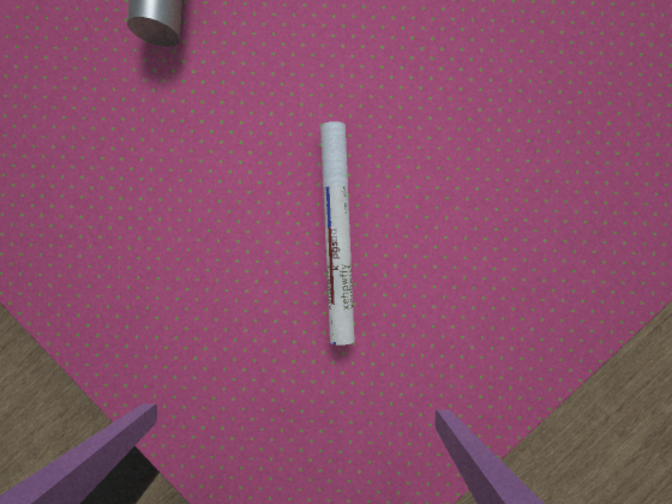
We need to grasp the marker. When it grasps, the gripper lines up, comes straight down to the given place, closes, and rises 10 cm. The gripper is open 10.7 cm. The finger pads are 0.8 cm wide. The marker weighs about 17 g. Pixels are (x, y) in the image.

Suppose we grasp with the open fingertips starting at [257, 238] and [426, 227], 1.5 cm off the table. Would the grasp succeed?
No
